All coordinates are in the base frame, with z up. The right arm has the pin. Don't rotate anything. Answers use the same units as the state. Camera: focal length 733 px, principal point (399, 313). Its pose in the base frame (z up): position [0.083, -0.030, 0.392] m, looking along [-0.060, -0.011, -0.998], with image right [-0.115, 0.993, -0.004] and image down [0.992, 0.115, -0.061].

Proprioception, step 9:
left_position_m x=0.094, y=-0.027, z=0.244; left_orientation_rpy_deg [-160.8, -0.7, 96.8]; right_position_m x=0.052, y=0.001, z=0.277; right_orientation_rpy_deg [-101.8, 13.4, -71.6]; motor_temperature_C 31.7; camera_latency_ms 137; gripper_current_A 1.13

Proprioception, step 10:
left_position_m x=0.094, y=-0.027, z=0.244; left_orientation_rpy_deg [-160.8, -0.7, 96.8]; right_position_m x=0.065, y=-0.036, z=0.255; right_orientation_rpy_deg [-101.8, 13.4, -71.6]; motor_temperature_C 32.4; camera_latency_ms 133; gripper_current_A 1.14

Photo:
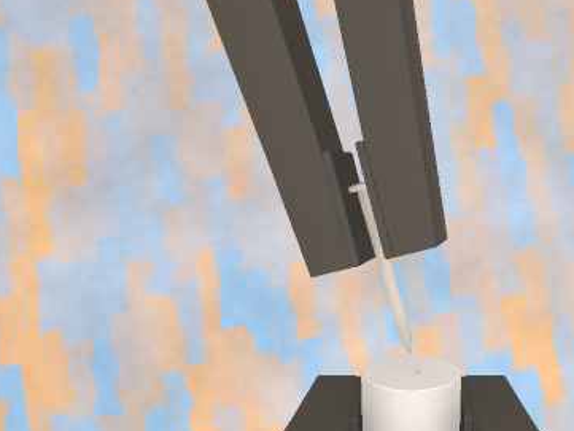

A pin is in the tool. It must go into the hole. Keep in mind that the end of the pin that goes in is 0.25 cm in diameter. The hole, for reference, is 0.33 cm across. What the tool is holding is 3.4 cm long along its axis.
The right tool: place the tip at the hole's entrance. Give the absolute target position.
x=0.068, y=-0.035, z=0.264

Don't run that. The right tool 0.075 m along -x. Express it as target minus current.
x=-0.075, y=0.000, z=0.000

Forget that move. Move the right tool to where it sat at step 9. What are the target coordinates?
x=0.052, y=0.001, z=0.277
